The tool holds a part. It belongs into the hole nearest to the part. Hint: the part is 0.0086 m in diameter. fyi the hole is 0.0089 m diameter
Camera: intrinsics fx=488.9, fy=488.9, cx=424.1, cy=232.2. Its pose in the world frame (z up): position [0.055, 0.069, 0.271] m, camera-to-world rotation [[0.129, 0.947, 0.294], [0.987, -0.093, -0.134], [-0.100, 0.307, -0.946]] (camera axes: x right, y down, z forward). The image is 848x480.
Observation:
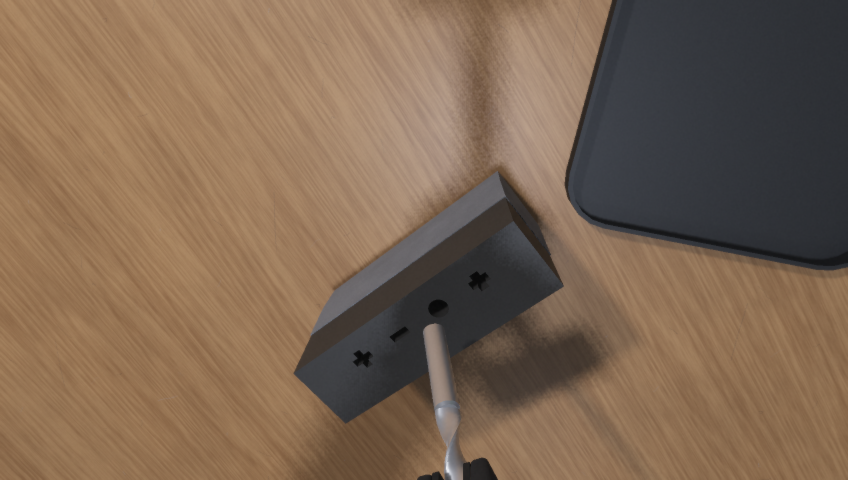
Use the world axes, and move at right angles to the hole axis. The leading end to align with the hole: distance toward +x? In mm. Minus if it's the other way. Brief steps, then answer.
Move to the right ≈ 1.5 mm, along [0.17, 0.98, -0.05]
Move further from the camera ≈ 0.3 mm, along [0.98, -0.17, -0.06]
x: 1.5 × 0.17 + 0.3 × 0.98 = 0.5 mm
Final answer: +0.5
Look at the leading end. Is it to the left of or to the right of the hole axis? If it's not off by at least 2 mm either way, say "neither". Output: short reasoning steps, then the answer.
Leading end at x=433, y=330, hole at x=438, y=308
Gap along the axis ≈ 17.4 mm
Pushed straight in, it lands at x=434, y=307
Its miss has a component of 3.6 px to the left
Scale that way ≈ 2.33 px/mm
Offset = 3.6 / 2.33 = 1.5 mm
Final answer: neither
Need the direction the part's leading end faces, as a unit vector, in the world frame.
[-0.29, -0.17, -0.94]
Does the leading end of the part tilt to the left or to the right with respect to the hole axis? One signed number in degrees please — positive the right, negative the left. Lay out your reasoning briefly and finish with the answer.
Leading end at x=433, y=330
50 mm back along its center line: x=453, y=445
If it were straight, that would be at x=428, y=421
The difference has a component of 27.1 px to the right
At about 3.27 px/mm, that's 27.1 / 3.27 = 8.3 mm
Its tail end leans asin(8.3 / 50) = 10° that way, so its leading end points to the left
Final answer: -10
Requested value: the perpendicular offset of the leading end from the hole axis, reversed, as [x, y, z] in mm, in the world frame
[0.6, 1.4, -0.1]
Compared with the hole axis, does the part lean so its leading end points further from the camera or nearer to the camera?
Nearer
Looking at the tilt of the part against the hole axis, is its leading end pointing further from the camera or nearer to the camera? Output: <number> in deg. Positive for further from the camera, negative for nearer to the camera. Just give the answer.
-12
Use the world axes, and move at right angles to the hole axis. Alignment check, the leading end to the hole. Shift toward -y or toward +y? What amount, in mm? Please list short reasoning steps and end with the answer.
Move to the right ≈ 1.5 mm, along [0.17, 0.98, -0.05]
Move further from the camera ≈ 0.3 mm, along [0.98, -0.17, -0.06]
y: 1.5 × 0.98 + 0.3 × -0.17 = 1.4 mm
Final answer: 1.4 mm +y
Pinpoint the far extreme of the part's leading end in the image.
x=433, y=336
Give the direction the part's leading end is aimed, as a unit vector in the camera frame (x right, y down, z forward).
[-0.11, -0.55, 0.83]
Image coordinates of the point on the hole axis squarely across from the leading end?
x=437, y=331
